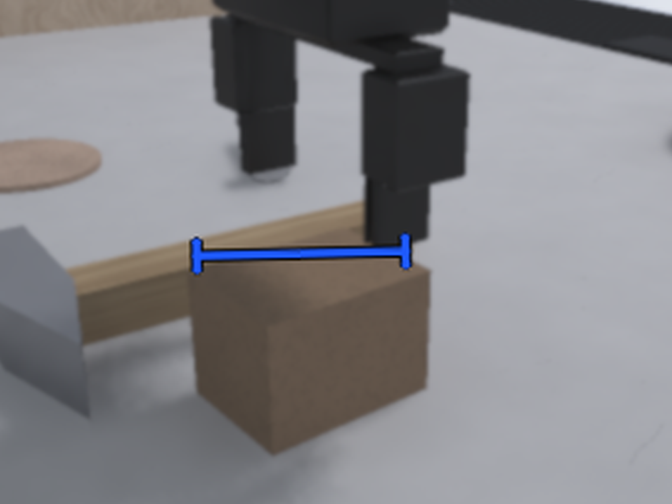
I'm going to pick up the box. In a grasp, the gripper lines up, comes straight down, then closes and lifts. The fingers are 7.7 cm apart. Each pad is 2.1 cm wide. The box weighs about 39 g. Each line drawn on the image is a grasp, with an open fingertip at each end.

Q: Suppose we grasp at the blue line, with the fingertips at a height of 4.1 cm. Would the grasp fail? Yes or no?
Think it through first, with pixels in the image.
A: Open fingertips: [196, 256] and [405, 251]
Way in: clear.
The fingers overlap it by 0.6 cm from their tips.
They meet a corner or a slope.
That's too steep for friction to hold.
Answer: Yes
